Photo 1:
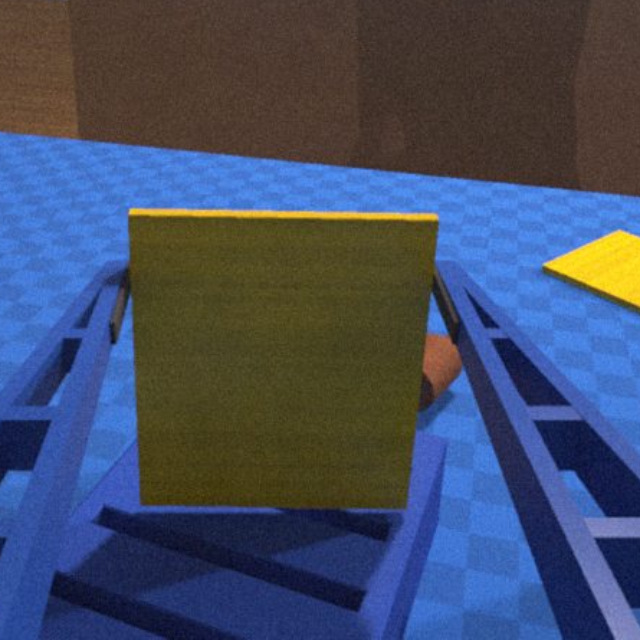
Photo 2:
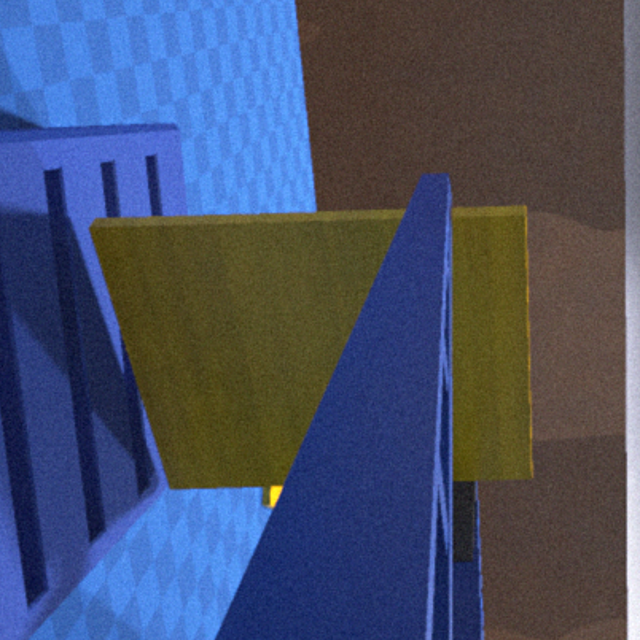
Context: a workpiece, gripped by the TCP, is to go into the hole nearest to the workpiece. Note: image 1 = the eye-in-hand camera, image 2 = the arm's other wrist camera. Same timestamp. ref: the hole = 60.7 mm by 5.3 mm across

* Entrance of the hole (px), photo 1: [257, 493]
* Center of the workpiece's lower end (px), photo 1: [273, 503]
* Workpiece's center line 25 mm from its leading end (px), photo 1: [276, 409]
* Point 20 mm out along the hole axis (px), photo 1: [258, 421]
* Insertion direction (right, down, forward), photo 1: [-0.01, 0.92, 0.39]
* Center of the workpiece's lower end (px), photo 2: [134, 365]
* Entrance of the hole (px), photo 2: [126, 330]
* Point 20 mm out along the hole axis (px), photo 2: [237, 326]
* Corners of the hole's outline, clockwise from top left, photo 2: [101, 162], [114, 160], [150, 483], [139, 495]
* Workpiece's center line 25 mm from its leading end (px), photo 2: [276, 361]
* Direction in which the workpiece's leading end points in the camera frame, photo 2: [-1.00, 0.03, -0.01]
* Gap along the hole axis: 2.5 mm
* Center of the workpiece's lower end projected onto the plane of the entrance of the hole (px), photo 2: [120, 366]
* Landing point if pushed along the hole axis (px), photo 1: [273, 512]
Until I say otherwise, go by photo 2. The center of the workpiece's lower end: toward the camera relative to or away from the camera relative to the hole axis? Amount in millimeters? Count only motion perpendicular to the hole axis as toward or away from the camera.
Toward, 2.7 mm
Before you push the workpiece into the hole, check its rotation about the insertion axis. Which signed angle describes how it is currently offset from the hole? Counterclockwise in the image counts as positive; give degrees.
+23°
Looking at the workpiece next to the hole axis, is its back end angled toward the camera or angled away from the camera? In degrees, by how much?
0°
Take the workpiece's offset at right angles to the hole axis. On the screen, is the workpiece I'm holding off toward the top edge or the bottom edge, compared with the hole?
bottom
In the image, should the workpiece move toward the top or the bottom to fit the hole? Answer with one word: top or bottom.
top
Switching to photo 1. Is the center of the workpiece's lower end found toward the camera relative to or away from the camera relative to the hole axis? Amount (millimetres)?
Toward, 5.9 mm
